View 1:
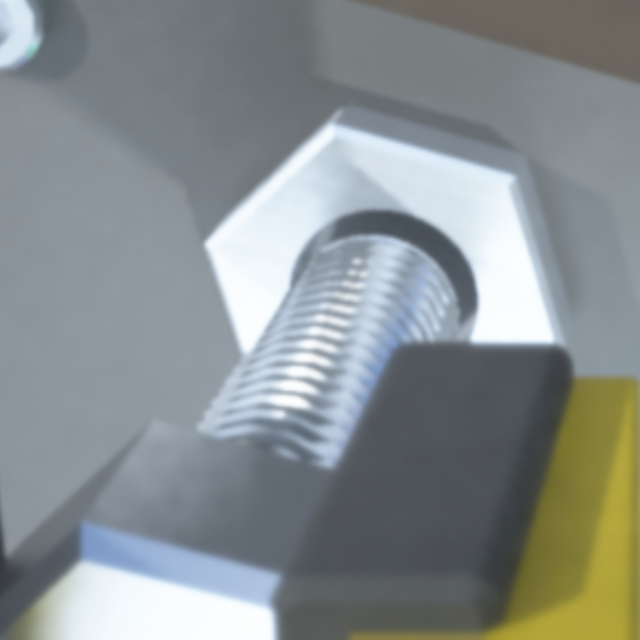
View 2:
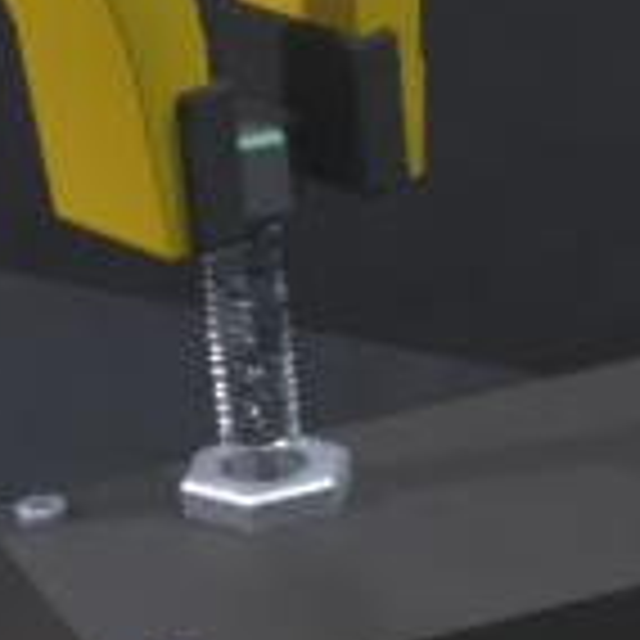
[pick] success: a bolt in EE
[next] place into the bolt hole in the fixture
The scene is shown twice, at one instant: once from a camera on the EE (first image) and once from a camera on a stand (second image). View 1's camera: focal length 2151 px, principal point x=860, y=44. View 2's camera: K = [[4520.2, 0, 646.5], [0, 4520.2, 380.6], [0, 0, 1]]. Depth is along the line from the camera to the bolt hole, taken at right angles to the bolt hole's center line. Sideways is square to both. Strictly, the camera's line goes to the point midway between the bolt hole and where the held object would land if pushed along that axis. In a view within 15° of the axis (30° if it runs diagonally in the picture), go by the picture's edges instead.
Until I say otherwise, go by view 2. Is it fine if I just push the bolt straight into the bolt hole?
Yes. It's lined up and straight, so guide it straight in.
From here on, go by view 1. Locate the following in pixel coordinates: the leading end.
x=375, y=311
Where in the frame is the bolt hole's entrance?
x=384, y=298
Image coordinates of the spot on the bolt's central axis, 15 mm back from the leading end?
x=293, y=463
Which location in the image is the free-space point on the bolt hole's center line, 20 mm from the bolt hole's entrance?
x=273, y=503
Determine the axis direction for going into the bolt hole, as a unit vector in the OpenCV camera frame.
[0.00, -0.28, 0.96]
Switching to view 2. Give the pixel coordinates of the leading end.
x=261, y=438
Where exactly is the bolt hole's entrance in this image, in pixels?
x=264, y=464
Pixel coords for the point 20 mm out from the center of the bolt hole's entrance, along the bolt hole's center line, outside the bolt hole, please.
x=245, y=276
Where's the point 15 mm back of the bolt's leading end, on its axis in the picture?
x=246, y=297
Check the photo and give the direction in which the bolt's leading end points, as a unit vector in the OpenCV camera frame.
[0.06, 0.92, 0.38]
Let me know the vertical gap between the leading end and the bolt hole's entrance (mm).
2.6
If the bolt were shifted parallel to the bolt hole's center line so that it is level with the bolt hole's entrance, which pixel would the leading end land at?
x=263, y=462
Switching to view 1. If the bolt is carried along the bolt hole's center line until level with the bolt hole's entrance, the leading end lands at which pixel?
x=387, y=289
